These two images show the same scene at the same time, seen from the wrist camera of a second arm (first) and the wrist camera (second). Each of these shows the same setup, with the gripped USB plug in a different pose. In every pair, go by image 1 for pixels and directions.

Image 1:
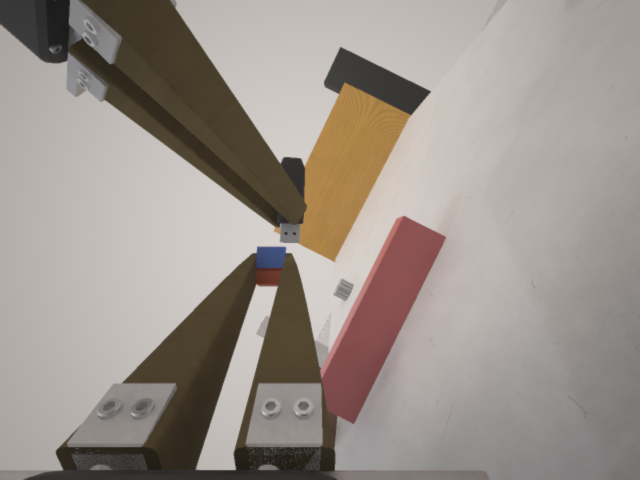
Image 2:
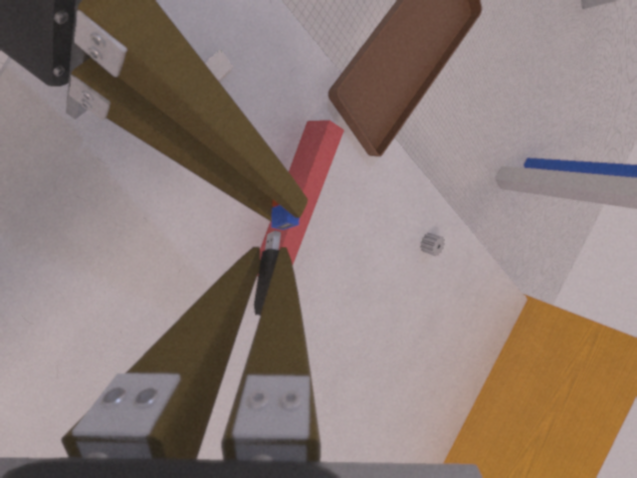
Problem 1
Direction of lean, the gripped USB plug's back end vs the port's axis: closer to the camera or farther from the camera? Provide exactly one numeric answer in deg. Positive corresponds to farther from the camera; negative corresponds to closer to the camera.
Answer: -5.3
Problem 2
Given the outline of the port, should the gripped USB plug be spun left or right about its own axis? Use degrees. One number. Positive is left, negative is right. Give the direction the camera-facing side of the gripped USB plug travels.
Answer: 10.1
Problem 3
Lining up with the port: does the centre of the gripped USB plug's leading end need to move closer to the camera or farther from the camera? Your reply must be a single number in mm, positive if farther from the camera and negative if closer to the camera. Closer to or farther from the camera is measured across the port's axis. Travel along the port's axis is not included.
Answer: 1.9
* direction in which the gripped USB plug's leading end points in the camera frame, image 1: [-0.03, 1.00, 0.00]

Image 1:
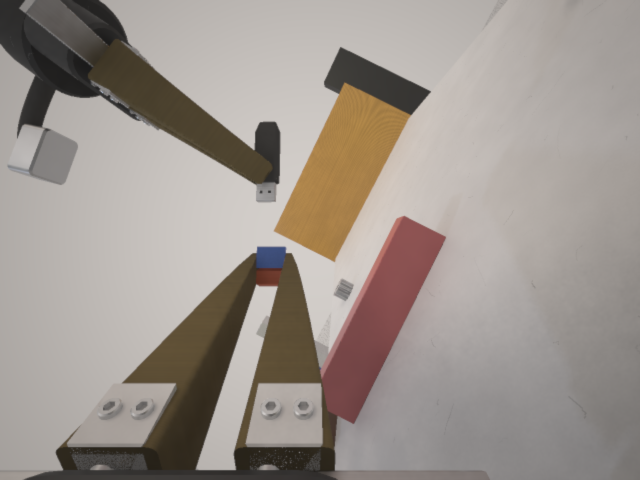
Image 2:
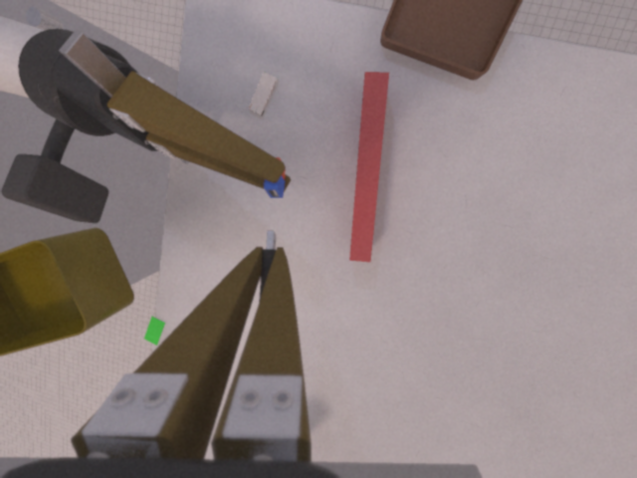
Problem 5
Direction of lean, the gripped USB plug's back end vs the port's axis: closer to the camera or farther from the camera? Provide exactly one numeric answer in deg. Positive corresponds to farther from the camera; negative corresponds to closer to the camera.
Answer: 1.2
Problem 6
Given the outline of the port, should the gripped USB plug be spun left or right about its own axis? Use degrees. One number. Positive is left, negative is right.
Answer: -7.0
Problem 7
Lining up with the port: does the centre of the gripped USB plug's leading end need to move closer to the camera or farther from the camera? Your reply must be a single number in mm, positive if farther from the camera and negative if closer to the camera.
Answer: -2.9
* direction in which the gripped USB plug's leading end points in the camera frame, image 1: [-0.01, 0.99, -0.11]

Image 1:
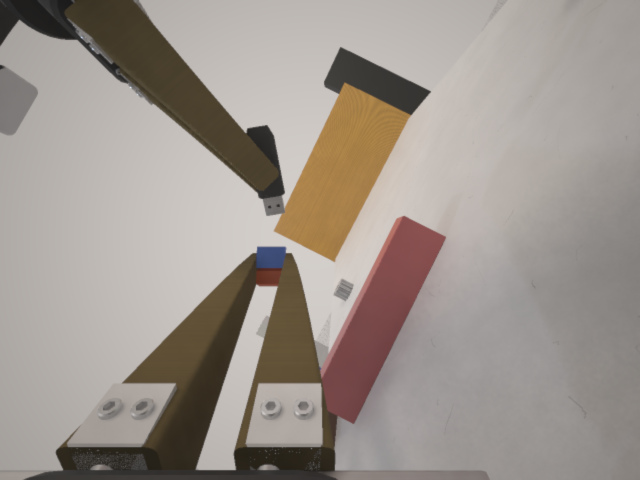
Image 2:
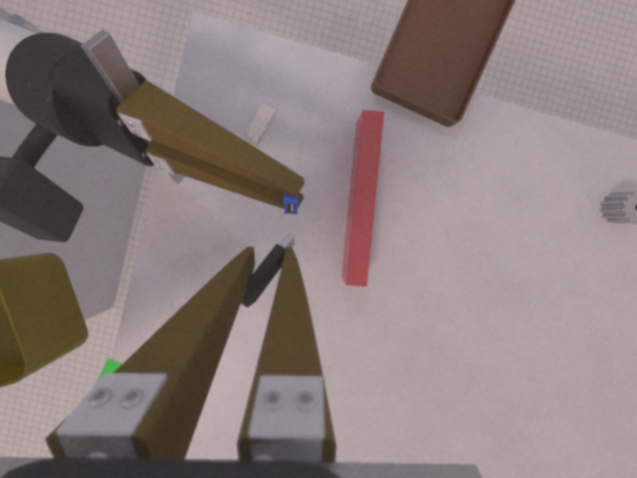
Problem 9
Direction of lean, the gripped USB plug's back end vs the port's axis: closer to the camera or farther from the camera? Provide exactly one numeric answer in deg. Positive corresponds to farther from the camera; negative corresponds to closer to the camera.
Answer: -29.7
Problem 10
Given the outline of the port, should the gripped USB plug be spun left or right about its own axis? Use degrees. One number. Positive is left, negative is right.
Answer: 2.5
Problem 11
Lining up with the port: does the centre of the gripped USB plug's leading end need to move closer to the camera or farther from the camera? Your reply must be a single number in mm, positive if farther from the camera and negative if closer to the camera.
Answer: -1.4
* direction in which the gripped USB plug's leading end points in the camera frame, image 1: [0.14, 0.89, 0.43]

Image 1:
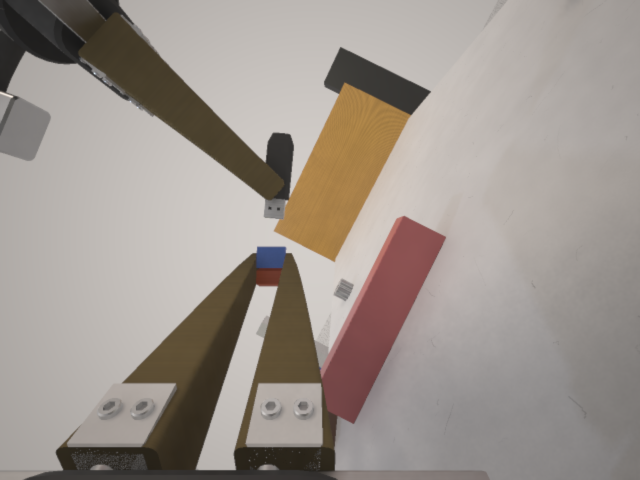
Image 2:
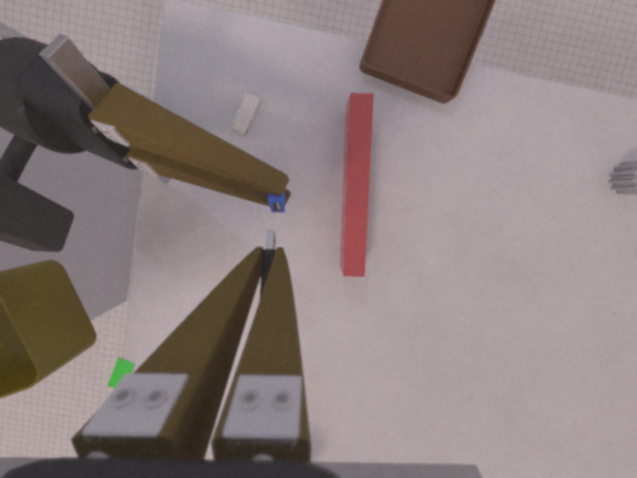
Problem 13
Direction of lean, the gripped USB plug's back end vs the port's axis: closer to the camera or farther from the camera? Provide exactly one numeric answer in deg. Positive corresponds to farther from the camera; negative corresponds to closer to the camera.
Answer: -3.8
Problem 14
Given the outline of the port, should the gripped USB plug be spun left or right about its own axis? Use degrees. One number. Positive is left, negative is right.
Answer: 0.0
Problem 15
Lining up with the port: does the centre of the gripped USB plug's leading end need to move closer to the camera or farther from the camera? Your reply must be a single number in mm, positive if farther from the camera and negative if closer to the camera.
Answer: 3.7
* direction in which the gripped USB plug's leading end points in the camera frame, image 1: [-0.09, 1.00, -0.04]

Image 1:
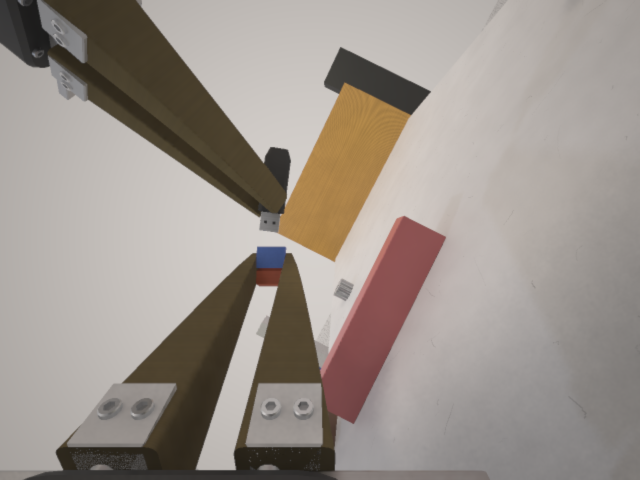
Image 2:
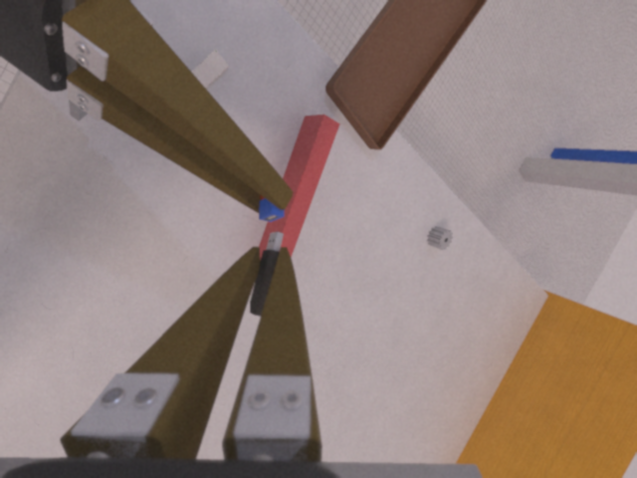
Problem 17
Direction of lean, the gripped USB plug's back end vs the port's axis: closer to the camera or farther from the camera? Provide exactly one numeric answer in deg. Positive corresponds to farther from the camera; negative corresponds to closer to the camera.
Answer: -8.6
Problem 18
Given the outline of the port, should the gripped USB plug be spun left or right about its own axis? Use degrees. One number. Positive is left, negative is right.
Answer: 6.0
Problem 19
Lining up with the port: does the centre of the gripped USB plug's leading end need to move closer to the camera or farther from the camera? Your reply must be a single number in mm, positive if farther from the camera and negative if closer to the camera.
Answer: -3.8
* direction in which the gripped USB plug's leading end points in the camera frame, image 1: [-0.13, 0.99, 0.04]

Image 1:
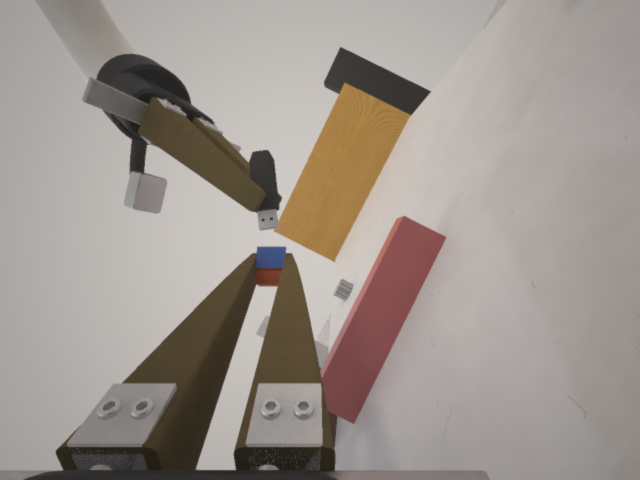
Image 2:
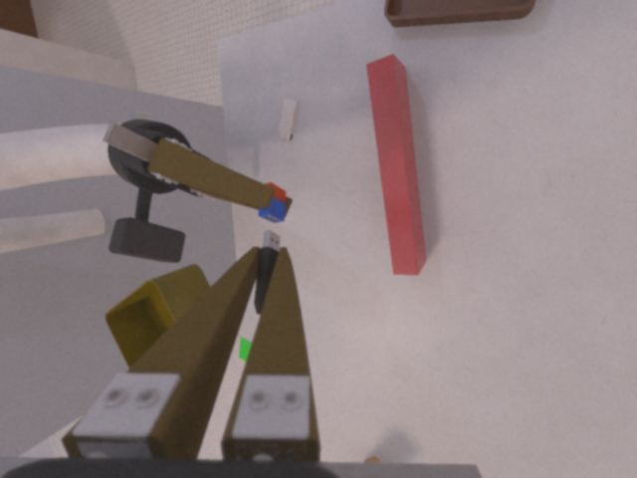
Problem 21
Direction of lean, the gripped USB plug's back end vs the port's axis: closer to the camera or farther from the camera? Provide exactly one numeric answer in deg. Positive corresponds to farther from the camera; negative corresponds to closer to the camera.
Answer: 5.4
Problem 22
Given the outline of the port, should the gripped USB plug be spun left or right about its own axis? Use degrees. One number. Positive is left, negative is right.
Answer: -1.6
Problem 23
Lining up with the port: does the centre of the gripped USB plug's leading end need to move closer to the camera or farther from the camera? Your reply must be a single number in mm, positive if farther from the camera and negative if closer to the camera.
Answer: -4.2
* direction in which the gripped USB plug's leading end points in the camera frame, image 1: [0.13, 0.98, -0.17]
